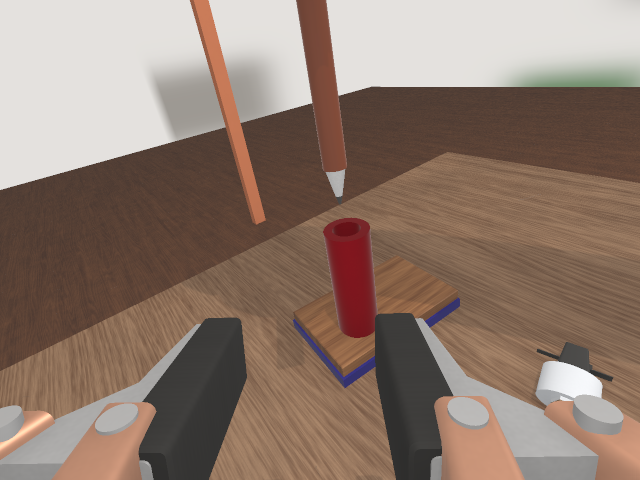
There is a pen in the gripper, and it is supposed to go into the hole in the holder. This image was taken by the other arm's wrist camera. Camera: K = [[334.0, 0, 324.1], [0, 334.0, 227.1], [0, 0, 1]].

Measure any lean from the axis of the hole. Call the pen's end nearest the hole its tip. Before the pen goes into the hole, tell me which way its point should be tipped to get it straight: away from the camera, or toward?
Away

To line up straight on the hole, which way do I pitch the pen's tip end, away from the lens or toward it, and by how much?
Away from the lens, 3°

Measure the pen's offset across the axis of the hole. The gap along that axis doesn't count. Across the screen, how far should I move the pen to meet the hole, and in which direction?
1.3 mm to the right

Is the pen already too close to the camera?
Yes
